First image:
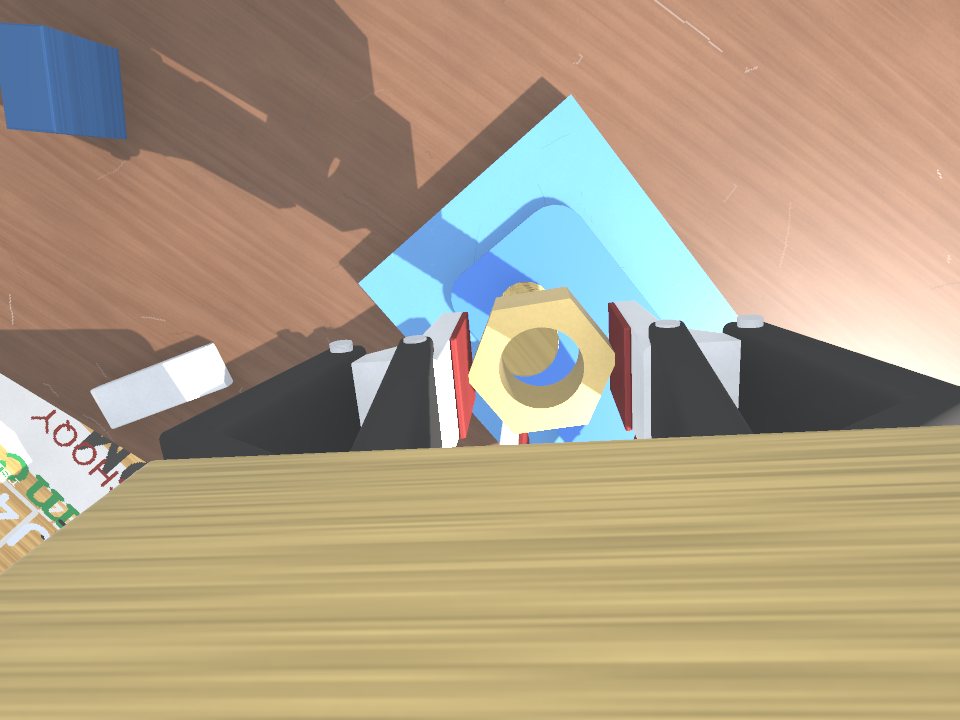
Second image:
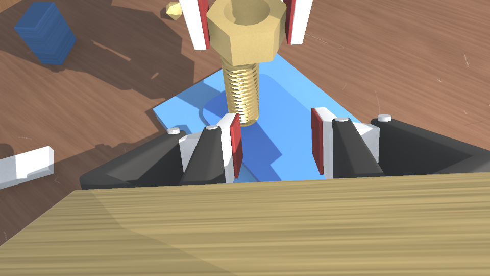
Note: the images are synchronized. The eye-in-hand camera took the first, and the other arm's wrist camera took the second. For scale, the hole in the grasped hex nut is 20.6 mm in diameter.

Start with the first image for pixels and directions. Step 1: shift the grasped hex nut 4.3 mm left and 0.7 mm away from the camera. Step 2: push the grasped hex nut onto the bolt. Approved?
Yes. It's already straight, so go ahead.
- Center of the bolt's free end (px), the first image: [524, 344]
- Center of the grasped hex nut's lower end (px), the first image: [540, 349]
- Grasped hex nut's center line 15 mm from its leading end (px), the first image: [541, 366]
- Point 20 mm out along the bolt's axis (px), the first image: [523, 365]
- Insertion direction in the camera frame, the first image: [0.08, -0.29, 0.95]
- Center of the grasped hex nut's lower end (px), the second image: [247, 40]
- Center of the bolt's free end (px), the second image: [239, 54]
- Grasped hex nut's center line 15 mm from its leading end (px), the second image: [246, 14]
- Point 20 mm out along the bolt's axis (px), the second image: [237, 20]
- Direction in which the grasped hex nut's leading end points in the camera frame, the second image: [0.04, 0.53, 0.85]
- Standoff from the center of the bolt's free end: 7.8 mm
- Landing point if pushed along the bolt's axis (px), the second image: [248, 52]
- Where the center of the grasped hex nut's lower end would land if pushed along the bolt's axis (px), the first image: [539, 342]
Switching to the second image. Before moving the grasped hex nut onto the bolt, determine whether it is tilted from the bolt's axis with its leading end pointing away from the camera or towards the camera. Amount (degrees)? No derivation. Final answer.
0°
